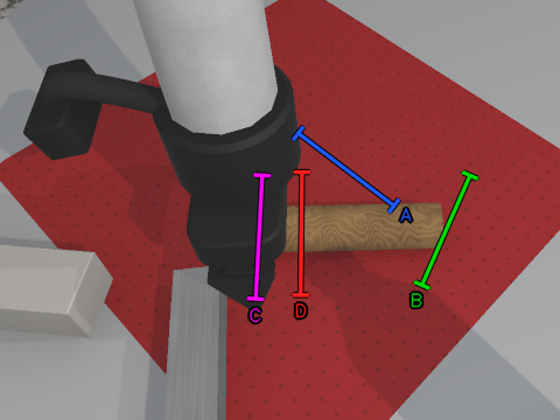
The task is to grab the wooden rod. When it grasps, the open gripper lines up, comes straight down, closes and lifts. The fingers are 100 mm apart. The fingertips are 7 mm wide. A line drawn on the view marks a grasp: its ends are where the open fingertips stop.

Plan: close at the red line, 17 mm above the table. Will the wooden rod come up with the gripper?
Yes
